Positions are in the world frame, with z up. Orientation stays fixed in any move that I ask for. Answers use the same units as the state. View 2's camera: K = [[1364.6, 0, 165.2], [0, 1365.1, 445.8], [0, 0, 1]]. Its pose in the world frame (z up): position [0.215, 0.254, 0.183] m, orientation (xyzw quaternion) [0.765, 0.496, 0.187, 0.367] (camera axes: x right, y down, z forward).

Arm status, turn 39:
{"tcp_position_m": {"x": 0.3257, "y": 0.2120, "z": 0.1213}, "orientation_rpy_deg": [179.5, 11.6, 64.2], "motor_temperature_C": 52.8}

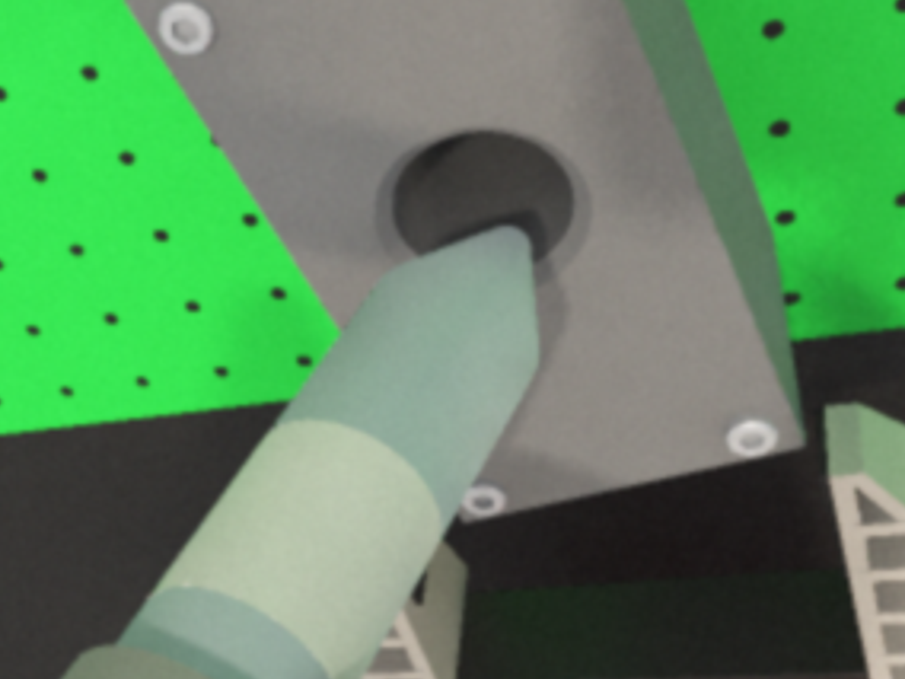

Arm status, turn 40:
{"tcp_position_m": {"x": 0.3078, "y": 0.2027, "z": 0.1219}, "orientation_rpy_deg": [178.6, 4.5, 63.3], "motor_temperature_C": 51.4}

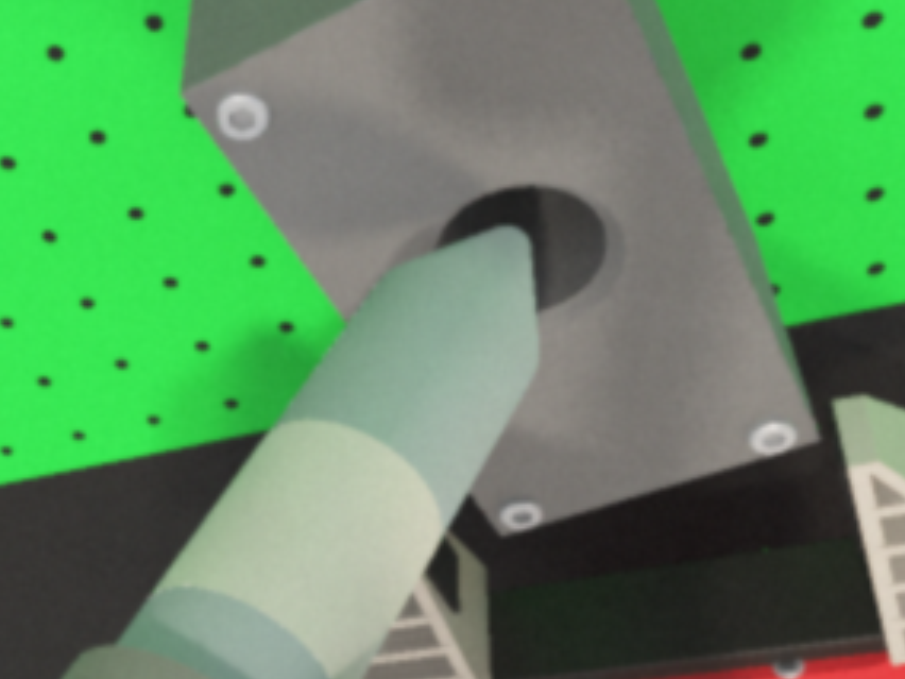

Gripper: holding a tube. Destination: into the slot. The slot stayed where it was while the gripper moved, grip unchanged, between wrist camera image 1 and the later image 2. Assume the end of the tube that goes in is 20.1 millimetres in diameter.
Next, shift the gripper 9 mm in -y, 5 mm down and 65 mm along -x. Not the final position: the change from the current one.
{"x": -0.0650, "y": -0.0090, "z": -0.0050}

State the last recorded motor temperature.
51.4 C

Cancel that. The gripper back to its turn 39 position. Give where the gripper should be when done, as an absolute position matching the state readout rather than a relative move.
{"x": 0.3257, "y": 0.2120, "z": 0.1213}
